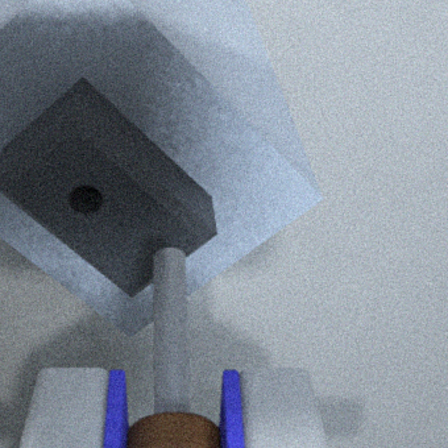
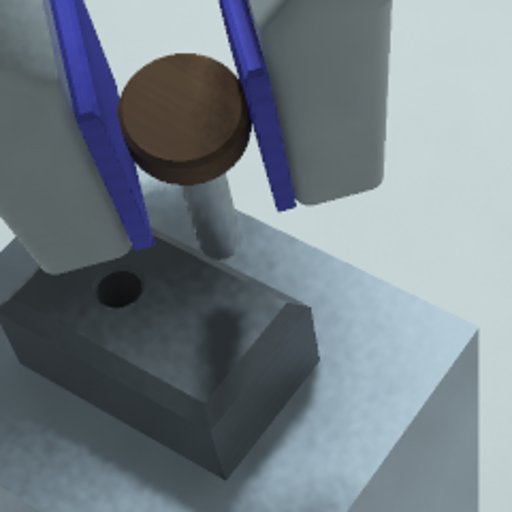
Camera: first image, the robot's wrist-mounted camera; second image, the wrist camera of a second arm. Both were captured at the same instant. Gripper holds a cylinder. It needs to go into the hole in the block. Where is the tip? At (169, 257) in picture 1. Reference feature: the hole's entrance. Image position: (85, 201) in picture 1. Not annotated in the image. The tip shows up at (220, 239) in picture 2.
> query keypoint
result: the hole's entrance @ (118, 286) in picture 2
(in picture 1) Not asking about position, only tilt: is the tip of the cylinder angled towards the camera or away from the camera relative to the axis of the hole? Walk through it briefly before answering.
Tip at (169, 257)
20 mm back along its center line: (172, 394)
If it were straight, that would be at (175, 366)
The difference has a component of 33.5 px away from the camera
At about 6.12 px/mm, that's 33.5 / 6.12 = 5.5 mm
Its tail end leans asin(5.5 / 20) = 16° that way, so its tip points towards the camera
Final answer: towards
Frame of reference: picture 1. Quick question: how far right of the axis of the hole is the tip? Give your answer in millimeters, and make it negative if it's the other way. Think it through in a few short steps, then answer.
Tip at (169, 257), hole at (85, 201)
Gap along the axis ≈ 8.4 mm
Pushed straight in, it lands at (167, 222)
Its miss has a component of 82.8 px right
Scale that way ≈ 6.79 px/mm
Offset = 82.8 / 6.79 = 12.2 mm
Final answer: 12.2
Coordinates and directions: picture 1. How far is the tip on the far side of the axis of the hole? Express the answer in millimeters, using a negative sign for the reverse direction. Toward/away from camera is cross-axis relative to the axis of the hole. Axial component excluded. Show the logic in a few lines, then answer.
Picture 1: tip at (169, 257), hole at (85, 201)
Picture 2: tip at (220, 239), hole at (118, 286)
Let g be the gap along the axis, d the offset away from picture 1's camera, and s the offset to the right in picture 1
s ≈ 12.2 mm
In picture 1 it looks 6.4 mm out along the axis: 0.56 g + 0.82 d - 0.08 s = 6.4
In picture 2 it looks 1.1 mm out along the axis: 0.63 g - 0.76 d - 0.14 s = 1.1
Solving: g = 8.4 mm, d = 3.3 mm
Final answer: 3.3
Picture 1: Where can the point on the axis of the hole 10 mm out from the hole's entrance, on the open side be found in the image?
(80, 243)
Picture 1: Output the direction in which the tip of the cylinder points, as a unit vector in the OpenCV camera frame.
[-0.02, -0.70, 0.71]
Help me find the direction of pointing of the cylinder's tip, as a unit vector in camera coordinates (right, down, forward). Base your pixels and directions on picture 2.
[-0.02, 0.33, 0.94]
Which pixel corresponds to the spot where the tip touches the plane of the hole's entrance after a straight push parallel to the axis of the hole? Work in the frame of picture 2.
(232, 287)
